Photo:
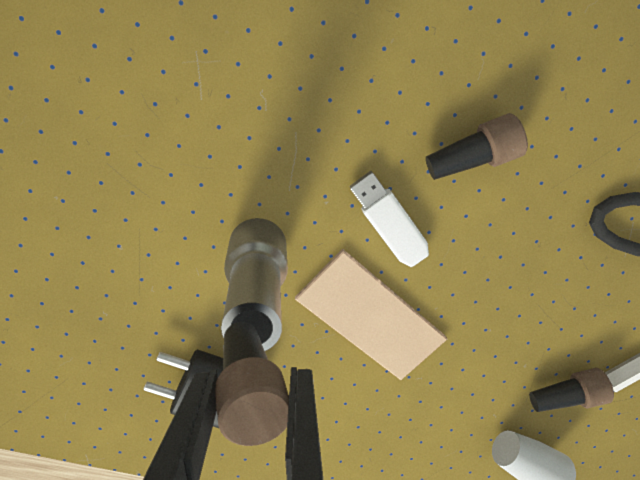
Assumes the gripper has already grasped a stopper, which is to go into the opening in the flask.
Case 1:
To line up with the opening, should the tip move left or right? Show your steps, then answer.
Tip at [240, 336], opening at [251, 328]
Gap along the axis ≈ 4.1 mm
Pushed straight in, it lands at [241, 329]
Its miss has a component of 10.4 px left
Scale that way ≈ 3.0 px/mm
Offset = 10.4 / 3.0 = 3.5 mm
So: right
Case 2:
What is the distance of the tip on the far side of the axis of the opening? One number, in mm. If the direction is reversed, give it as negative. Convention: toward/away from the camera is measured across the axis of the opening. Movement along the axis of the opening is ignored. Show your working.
Tip at [240, 336], opening at [251, 328]
Gap along the axis ≈ 4.1 mm
Pushed straight in, it lands at [241, 329]
Its miss has a component of 1.5 px to the far side
Scale that way ≈ 2.55 px/mm
Offset = 1.5 / 2.55 = 0.6 mm
So: 0.6
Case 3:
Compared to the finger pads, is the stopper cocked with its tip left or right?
left
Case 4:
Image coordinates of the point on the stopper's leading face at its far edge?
[239, 350]
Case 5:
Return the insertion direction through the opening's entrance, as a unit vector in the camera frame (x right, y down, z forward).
[-0.09, -0.39, 0.91]
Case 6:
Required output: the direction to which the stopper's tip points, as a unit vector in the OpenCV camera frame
[-0.25, -0.38, 0.89]
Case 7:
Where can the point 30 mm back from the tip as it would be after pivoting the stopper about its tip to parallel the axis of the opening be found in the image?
[234, 396]
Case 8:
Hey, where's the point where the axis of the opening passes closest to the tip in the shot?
[251, 335]
